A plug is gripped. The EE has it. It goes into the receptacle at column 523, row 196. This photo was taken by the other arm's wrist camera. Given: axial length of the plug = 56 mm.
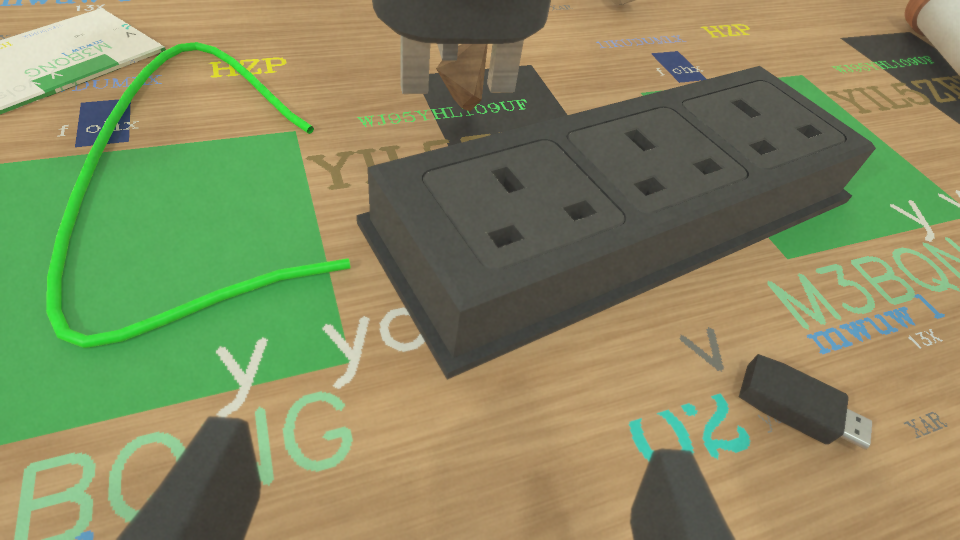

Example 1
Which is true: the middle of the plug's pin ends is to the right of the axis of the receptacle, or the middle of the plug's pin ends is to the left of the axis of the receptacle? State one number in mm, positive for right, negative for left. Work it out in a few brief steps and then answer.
Leading end at x=451, y=69, receptacle at x=523, y=196
Gap along the axis ≈ 15.6 mm
Pushed straight in, it lands at x=447, y=119
Its miss has a component of 86.3 px left
Scale that way ≈ 3.75 px/mm
Offset = 86.3 / 3.75 = 23.0 mm
=> -23.0
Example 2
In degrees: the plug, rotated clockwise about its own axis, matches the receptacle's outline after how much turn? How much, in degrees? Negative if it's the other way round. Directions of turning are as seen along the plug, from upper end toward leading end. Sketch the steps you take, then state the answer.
Across its leading end, its midline runs from x=397, y=69 to x=504, y=69
Matched to the receptacle, that would run from x=401, y=79 to x=497, y=60
So it's rolled about 18° clockwise
=> -18
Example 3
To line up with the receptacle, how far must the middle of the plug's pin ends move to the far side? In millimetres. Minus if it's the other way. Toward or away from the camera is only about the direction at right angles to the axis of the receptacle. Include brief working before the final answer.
Leading end at x=451, y=69, receptacle at x=523, y=196
Gap along the axis ≈ 15.6 mm
Pushed straight in, it lands at x=447, y=119
Its miss has a component of 64.2 px to the far side
Scale that way ≈ 2.36 px/mm
Offset = 64.2 / 2.36 = 27.2 mm
=> -27.2
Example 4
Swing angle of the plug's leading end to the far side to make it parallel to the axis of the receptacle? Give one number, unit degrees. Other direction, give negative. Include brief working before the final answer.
If it were straight, the plug would be seen about 60° from end-on
It's seen about 60° from end-on
Its upper end leans 60 - 60 = 0°
=> 0
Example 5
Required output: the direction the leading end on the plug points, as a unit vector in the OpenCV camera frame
[-0.11, 0.64, 0.76]
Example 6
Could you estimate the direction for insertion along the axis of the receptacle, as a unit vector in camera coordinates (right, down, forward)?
[-0.11, 0.64, 0.76]
